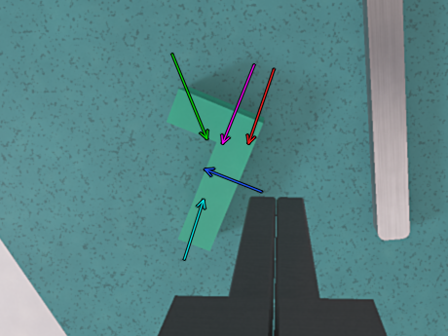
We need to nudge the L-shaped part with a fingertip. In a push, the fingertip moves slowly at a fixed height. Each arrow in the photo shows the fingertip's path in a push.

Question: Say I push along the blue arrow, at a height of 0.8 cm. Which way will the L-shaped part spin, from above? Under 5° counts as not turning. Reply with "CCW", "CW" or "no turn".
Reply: CW
